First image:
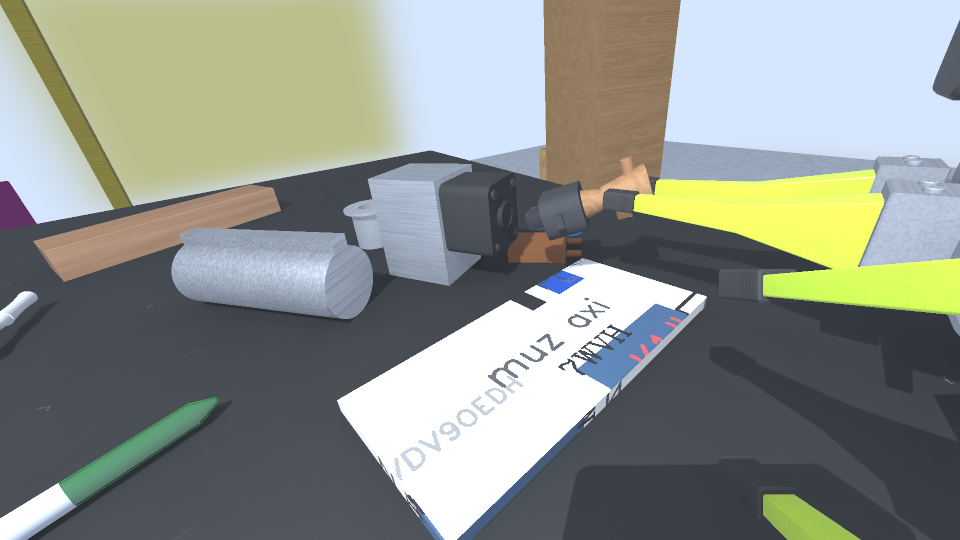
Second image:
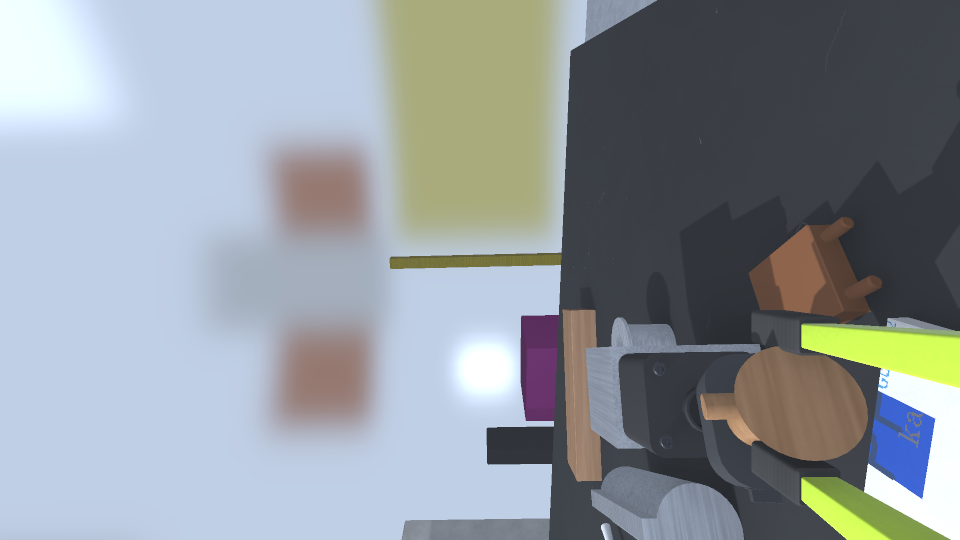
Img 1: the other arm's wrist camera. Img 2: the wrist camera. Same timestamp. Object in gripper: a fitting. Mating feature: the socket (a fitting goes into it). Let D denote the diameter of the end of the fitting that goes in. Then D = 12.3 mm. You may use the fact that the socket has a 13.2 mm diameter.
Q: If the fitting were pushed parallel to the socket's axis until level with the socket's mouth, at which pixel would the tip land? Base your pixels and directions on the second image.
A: (712, 421)
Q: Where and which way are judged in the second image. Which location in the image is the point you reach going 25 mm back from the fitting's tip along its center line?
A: (753, 419)
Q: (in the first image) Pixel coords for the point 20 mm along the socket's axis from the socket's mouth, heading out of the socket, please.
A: (541, 218)
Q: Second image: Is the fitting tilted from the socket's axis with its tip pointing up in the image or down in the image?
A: Down
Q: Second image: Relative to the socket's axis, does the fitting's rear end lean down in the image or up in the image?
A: Up
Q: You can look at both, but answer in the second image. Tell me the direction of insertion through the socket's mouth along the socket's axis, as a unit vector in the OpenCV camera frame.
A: [0.02, 0.19, 0.98]
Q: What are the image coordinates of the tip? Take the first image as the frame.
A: (527, 221)
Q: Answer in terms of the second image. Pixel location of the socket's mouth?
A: (708, 409)
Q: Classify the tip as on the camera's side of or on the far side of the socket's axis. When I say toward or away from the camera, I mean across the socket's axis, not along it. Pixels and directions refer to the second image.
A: Far side
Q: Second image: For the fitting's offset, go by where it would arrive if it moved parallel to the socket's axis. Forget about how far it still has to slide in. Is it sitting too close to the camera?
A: No
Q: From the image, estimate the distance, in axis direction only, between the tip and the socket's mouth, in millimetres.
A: 13.4
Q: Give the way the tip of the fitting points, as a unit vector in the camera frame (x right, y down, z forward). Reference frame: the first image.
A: [-0.90, 0.23, 0.38]
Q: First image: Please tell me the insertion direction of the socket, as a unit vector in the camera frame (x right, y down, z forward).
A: [-0.88, -0.14, 0.46]
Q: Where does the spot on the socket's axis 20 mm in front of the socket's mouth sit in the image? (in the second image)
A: (742, 418)
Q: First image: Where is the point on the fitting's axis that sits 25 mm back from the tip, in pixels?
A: (574, 207)
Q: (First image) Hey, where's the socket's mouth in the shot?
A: (507, 215)
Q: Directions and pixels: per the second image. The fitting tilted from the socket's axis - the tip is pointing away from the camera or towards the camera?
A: Away
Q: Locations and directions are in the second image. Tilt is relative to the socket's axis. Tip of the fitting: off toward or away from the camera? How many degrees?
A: Away, 20°
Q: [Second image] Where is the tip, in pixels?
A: (734, 428)
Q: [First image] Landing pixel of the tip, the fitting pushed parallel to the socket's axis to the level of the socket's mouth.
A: (504, 219)
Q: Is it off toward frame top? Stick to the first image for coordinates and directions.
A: No
